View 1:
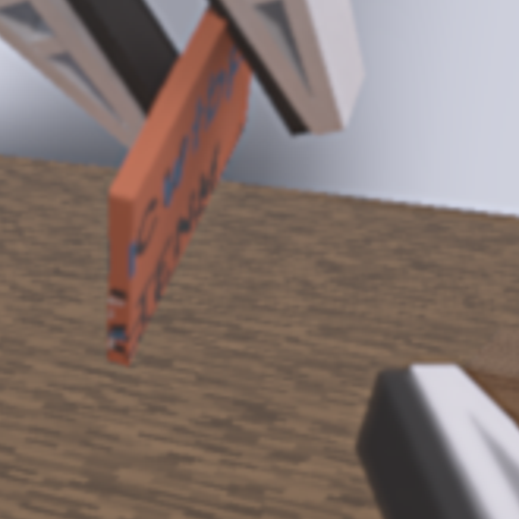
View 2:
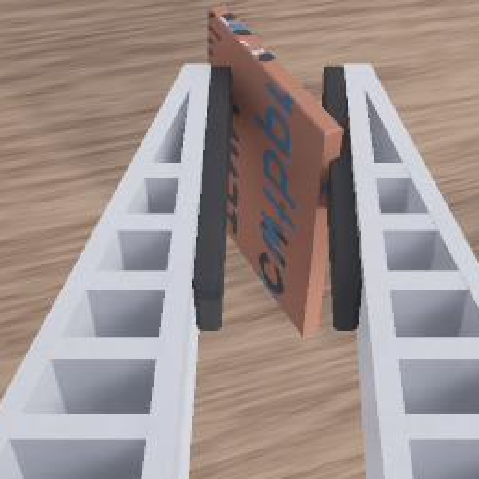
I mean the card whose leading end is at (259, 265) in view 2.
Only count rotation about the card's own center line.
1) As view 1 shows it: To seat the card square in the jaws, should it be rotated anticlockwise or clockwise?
Anticlockwise
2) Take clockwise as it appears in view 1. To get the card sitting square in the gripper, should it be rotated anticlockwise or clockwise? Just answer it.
Anticlockwise
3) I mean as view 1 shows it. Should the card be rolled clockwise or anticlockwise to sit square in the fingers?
Anticlockwise
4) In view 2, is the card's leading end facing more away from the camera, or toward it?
Away
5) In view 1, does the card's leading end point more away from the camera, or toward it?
Toward
